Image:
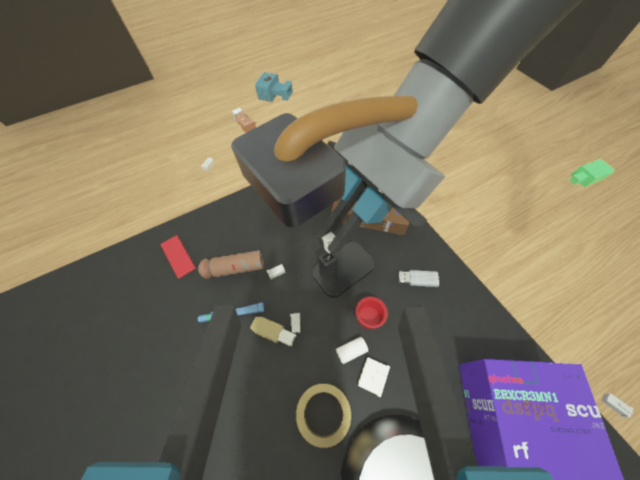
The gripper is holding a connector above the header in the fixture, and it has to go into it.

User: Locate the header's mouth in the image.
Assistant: (328, 257)
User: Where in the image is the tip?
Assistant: (330, 249)
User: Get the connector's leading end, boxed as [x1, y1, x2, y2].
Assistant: [324, 244, 336, 253]
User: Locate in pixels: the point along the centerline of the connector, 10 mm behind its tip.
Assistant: (329, 242)
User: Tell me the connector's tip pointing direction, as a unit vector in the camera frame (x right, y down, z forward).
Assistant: [0.11, 0.57, 0.81]
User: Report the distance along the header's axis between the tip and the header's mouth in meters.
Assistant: 0.013 m
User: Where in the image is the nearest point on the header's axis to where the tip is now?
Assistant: (328, 251)
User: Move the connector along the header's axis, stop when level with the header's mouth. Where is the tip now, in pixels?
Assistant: (330, 255)
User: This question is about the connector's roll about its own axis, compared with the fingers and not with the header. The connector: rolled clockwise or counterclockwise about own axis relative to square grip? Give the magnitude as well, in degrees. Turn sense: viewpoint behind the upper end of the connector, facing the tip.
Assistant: Unclear from this view: probably between 4° clockwise and 26° counterclockwise. A closer look or another angle would help.
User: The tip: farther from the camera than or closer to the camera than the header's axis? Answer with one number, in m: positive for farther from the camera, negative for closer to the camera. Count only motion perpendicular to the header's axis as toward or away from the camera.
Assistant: 0.002
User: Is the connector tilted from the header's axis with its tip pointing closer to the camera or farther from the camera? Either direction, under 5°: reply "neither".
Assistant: closer
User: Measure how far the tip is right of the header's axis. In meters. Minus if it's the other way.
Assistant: 0.002
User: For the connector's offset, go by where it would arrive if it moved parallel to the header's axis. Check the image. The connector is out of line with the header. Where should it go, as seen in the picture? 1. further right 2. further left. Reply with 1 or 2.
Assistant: 2
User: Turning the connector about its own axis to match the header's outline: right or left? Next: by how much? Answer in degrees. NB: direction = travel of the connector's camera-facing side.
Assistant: Hard to tell from this view: probably between 24° left and 7° right. A closer look or another angle would help.
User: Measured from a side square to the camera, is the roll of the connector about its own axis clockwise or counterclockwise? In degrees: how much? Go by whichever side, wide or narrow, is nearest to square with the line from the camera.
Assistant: Unclear from this view: probably between 22° counterclockwise and 52° counterclockwise. I'd look again from closer, or from another side.
